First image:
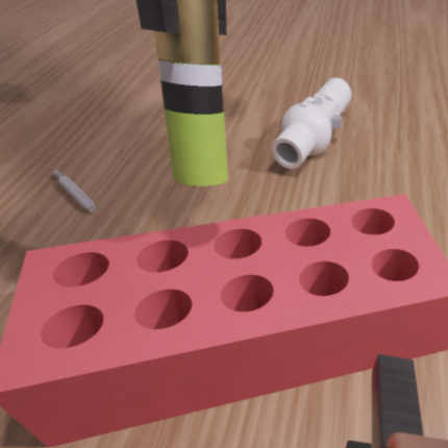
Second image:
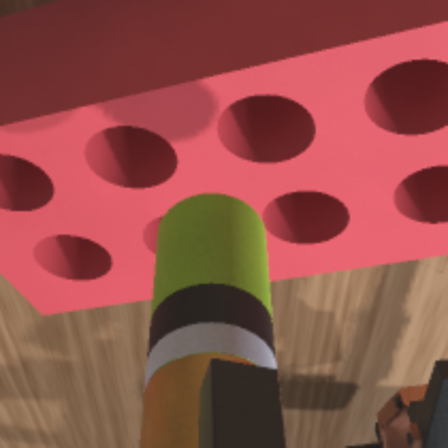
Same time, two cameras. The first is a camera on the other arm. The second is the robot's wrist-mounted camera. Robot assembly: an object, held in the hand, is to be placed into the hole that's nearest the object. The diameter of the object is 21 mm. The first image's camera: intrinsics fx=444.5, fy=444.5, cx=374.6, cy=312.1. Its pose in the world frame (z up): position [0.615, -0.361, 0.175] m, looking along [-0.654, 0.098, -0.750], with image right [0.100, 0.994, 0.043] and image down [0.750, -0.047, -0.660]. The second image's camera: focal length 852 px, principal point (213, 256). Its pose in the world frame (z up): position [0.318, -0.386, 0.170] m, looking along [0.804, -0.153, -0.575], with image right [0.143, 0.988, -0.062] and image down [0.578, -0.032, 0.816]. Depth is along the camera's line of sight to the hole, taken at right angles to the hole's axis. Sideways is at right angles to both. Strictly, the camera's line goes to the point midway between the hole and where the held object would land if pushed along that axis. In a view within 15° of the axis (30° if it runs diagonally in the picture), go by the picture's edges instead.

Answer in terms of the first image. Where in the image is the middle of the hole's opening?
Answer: (238, 243)

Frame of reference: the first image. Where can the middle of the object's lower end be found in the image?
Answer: (201, 178)

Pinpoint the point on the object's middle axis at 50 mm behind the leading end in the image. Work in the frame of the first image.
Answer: (187, 35)

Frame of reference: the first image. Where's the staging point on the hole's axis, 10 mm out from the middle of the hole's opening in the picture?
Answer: (233, 225)

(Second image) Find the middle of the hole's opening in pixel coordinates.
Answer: (266, 130)

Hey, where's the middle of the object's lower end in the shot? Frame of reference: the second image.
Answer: (211, 236)

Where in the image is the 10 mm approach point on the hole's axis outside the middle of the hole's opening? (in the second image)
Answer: (264, 165)

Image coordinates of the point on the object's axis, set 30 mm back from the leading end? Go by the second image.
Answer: (211, 345)

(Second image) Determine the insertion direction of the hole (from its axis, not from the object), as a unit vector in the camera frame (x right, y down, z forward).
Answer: [0.06, -0.82, 0.58]

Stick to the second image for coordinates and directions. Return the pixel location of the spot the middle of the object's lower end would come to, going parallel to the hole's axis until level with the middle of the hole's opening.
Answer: (220, 120)

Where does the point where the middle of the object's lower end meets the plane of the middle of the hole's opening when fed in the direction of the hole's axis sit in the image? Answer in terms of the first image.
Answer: (218, 238)

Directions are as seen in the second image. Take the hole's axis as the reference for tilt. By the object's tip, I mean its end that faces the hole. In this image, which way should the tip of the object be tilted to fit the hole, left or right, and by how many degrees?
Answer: Right, 3 degrees

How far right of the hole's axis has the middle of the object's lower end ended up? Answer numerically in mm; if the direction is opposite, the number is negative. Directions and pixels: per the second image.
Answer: -9.9

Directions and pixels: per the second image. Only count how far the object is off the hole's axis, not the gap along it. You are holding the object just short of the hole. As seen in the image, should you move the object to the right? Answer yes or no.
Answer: Yes

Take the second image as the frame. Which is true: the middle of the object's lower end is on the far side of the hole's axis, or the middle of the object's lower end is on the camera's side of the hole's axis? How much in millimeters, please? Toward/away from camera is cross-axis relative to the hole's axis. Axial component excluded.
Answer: Camera's side, 2.3 mm

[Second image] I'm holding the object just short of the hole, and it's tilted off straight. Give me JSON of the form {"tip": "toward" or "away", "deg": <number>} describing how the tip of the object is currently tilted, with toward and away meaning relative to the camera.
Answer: {"tip": "away", "deg": 16}

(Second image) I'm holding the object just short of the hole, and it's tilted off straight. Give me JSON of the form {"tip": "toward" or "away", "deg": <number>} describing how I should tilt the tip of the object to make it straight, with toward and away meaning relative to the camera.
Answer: {"tip": "toward", "deg": 16}
